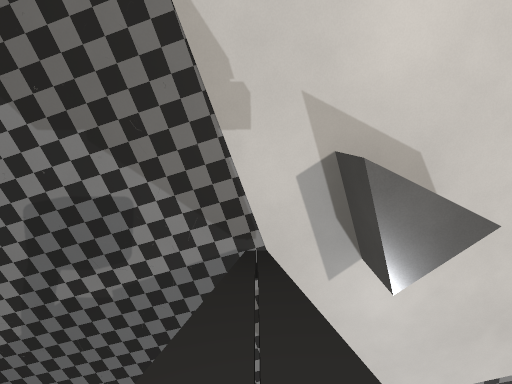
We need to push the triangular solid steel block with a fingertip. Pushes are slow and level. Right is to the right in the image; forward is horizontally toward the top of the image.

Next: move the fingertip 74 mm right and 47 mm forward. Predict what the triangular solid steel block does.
It slides, and turns clockwise by about 55° (seen from above).

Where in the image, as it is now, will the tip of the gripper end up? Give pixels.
[393, 177]

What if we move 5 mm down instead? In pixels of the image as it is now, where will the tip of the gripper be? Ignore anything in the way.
[256, 249]
